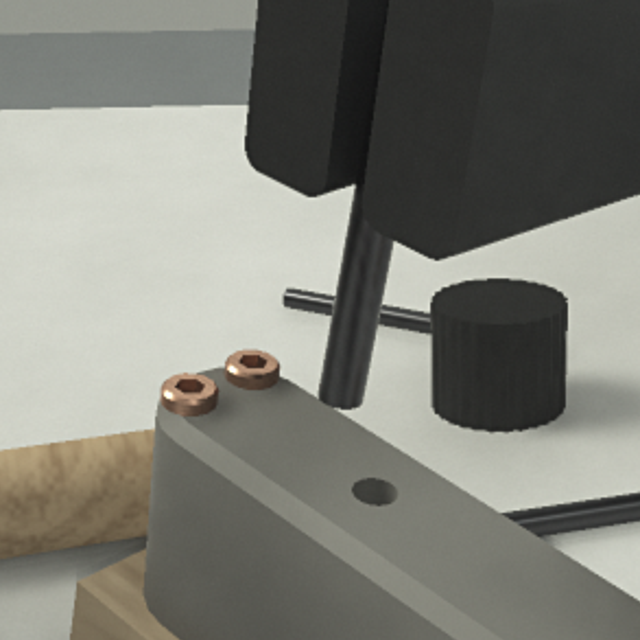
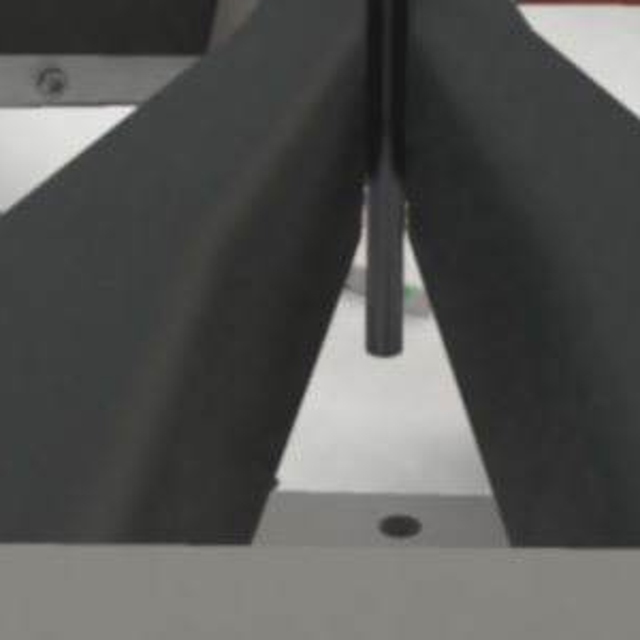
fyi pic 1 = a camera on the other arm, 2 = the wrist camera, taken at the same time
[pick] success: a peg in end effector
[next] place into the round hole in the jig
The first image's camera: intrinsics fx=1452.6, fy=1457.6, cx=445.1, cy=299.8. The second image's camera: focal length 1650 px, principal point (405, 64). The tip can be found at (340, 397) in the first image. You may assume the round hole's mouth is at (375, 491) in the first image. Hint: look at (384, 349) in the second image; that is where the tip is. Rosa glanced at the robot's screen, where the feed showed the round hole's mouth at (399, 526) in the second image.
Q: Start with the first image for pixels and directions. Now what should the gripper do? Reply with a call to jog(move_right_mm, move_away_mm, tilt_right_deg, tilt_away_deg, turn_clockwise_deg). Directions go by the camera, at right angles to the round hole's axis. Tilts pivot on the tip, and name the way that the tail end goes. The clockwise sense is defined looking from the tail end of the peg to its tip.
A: jog(4.5, 8.7, -2, -3, 0)
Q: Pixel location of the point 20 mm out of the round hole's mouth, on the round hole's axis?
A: (402, 314)
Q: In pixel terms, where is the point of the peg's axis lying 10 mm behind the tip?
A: (359, 296)
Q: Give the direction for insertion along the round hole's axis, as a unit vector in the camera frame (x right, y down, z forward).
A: [-0.15, 0.88, 0.46]
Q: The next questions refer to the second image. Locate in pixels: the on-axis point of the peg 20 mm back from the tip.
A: (385, 175)
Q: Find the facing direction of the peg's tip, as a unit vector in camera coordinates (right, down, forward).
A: [-0.01, 0.95, 0.30]
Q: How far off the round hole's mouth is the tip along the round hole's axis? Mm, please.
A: 15.5 mm
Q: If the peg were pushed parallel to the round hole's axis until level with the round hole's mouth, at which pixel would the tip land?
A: (382, 481)
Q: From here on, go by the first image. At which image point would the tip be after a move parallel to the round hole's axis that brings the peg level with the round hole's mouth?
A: (321, 538)
